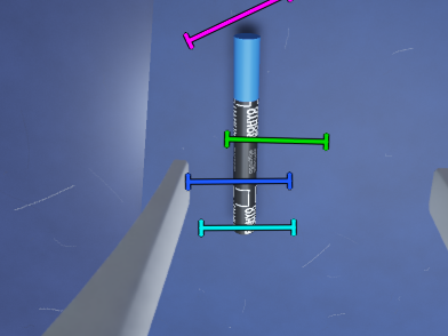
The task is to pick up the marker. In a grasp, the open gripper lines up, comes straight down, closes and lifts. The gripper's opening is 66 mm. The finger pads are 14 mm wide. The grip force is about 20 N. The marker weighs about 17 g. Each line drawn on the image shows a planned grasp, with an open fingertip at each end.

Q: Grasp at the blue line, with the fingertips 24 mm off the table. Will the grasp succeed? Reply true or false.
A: false
